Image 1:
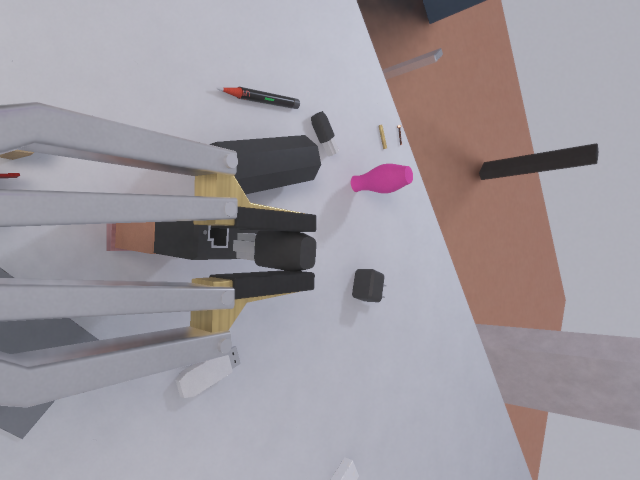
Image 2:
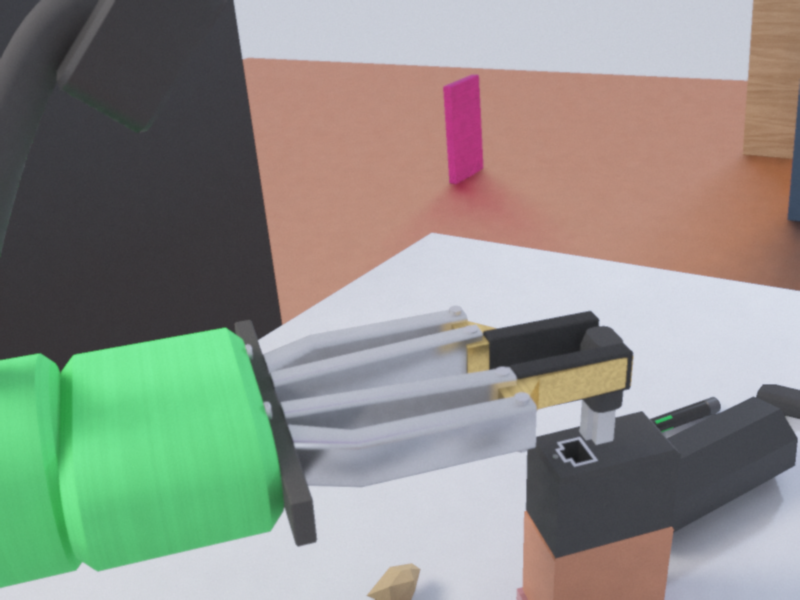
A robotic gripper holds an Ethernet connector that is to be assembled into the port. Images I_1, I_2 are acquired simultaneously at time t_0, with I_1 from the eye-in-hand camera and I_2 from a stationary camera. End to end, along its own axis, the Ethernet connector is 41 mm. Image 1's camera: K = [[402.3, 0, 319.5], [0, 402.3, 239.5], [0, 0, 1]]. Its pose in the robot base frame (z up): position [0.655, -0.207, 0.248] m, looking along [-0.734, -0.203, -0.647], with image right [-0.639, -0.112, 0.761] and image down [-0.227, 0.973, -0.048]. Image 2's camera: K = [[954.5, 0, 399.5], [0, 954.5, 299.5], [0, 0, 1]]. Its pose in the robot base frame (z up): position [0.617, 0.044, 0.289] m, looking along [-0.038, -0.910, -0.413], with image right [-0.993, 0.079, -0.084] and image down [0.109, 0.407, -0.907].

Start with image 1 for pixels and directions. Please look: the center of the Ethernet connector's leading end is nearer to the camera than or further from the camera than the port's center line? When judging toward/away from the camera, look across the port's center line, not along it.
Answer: further
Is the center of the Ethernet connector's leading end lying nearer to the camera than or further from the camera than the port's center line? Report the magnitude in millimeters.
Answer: further, 4.9 mm
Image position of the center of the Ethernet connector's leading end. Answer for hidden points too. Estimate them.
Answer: (242, 245)
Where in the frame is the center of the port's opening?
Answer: (220, 232)
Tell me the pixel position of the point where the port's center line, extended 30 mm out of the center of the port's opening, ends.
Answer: (262, 236)
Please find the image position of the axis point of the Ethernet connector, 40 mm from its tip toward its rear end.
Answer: (306, 252)
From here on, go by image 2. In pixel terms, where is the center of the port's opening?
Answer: (577, 451)
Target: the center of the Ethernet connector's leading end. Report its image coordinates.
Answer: (596, 433)
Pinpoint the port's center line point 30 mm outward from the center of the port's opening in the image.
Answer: (580, 384)
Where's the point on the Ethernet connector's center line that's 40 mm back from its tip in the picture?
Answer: (604, 338)
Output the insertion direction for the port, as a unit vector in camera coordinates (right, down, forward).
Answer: [0.05, 0.86, 0.51]
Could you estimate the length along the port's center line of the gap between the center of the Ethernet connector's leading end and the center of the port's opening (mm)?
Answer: 11.0 mm
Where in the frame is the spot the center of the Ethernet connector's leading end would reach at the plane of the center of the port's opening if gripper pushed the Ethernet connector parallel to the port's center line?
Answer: (595, 457)
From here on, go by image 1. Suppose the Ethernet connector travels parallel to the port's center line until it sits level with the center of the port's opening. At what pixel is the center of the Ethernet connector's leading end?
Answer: (227, 243)
